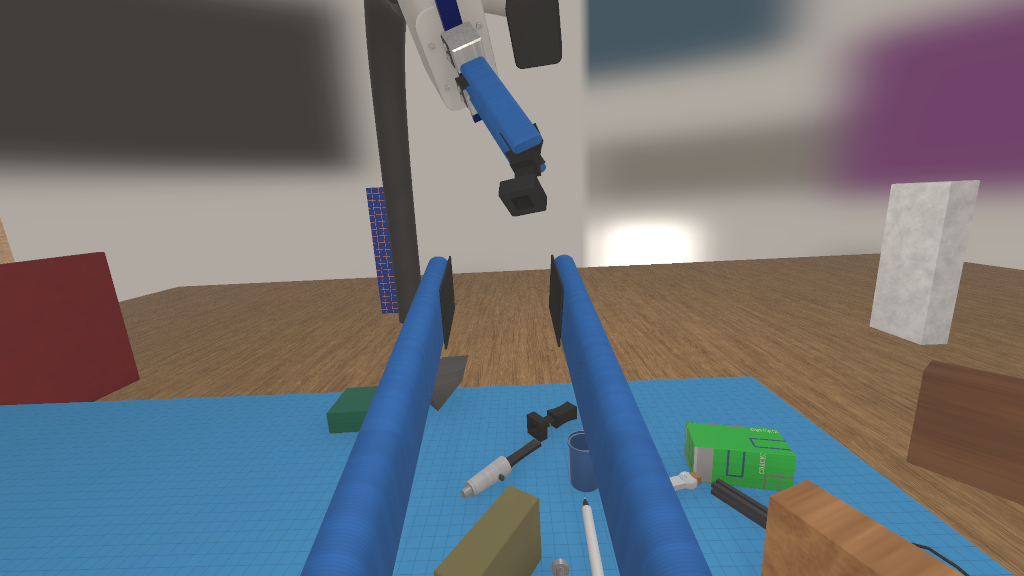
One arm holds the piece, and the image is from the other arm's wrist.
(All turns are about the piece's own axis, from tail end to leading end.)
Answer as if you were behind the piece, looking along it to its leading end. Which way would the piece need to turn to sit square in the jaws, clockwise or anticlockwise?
anticlockwise
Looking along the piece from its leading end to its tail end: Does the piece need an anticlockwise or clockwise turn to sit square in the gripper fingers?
clockwise
